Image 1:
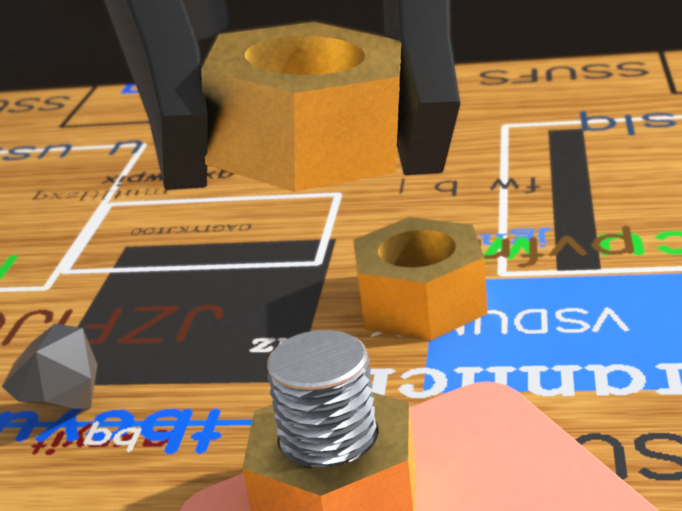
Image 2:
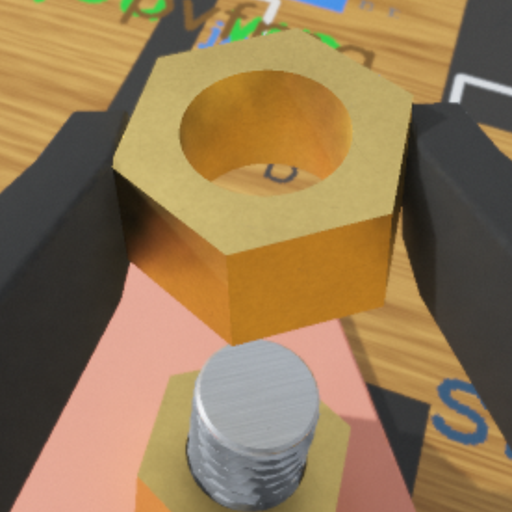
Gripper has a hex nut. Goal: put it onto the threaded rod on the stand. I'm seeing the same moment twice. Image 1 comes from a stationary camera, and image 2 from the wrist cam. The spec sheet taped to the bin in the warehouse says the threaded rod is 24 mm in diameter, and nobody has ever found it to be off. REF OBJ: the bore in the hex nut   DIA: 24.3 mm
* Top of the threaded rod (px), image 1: (316, 355)
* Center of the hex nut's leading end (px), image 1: (304, 147)
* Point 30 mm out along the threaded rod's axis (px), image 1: (300, 240)
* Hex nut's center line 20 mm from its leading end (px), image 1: (305, 56)
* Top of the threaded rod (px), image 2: (258, 391)
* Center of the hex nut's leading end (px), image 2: (268, 223)
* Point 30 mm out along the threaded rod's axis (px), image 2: (277, 298)
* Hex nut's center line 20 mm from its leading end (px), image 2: (265, 131)
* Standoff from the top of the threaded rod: 0.051 m
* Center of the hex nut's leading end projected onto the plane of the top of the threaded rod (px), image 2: (237, 395)
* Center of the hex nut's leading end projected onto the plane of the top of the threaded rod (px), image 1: (332, 350)
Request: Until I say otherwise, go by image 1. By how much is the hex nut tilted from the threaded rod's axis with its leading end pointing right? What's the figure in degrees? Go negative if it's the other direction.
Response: -7
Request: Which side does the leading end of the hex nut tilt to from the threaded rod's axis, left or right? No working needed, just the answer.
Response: Left
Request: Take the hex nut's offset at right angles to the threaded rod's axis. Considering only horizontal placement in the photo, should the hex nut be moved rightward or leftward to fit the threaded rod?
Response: It should be moved leftward.
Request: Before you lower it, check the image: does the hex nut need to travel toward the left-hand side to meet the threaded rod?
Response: Yes
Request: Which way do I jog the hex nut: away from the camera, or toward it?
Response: toward
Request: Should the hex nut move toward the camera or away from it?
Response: toward
